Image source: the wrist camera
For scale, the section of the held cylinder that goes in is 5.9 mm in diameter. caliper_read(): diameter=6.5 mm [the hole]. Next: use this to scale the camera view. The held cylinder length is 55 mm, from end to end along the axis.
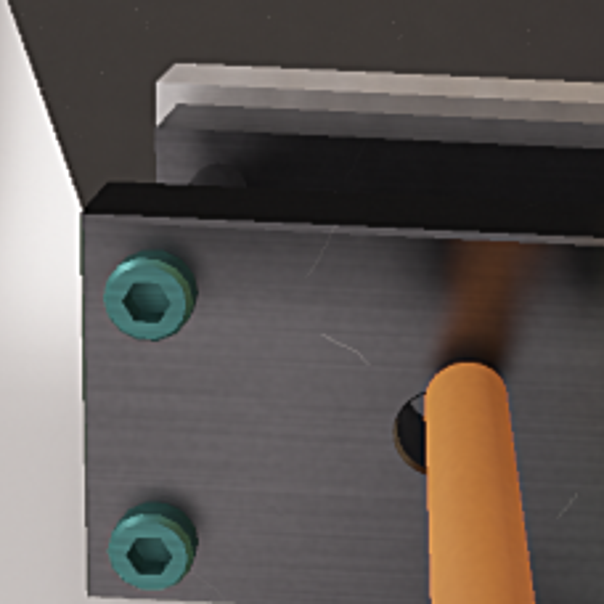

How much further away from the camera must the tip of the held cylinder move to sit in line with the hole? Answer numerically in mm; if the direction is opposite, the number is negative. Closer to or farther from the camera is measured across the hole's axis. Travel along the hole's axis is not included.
4.2
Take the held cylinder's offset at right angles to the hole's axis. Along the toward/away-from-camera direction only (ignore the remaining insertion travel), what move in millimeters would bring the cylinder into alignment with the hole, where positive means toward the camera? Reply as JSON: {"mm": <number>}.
{"mm": -4.2}
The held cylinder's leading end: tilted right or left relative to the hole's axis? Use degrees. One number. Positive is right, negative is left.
-5.8
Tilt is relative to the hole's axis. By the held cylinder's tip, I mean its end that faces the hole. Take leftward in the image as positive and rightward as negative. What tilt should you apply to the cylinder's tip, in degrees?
-5.8°
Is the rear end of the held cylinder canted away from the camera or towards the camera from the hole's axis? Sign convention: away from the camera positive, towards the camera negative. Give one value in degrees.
3.9
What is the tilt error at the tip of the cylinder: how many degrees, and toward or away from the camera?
3.9° toward the camera
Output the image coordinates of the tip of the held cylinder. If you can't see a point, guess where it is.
[465, 395]
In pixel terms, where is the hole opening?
[440, 433]
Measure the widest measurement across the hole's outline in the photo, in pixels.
88 px
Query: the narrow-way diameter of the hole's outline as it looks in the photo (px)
79 px
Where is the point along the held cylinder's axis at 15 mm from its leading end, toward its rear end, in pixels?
[477, 538]
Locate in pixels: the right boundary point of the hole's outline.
[484, 438]
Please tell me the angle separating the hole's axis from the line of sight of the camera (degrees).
31.1°
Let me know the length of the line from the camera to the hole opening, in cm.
10.3 cm
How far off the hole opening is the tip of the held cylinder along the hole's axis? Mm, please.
1.6 mm
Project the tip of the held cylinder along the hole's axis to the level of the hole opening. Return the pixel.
[466, 384]
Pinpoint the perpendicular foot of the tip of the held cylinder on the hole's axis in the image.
[439, 445]
